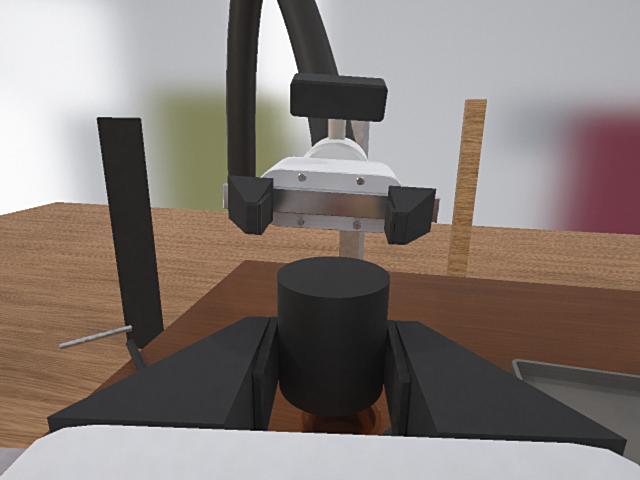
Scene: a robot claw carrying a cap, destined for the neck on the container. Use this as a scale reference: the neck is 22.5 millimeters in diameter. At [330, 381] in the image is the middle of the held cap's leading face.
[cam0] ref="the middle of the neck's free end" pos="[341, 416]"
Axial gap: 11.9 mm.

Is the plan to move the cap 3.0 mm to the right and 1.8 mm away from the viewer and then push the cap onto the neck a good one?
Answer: Yes. It's already straight, so go ahead.
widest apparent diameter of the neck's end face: 80 px
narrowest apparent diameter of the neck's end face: 56 px
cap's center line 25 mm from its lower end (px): [332, 291]
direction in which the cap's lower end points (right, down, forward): [-0.01, 0.96, 0.28]
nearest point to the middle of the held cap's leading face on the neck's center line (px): [342, 377]
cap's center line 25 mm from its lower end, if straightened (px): [332, 291]
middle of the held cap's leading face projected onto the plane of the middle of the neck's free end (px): [330, 420]
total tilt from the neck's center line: 0°
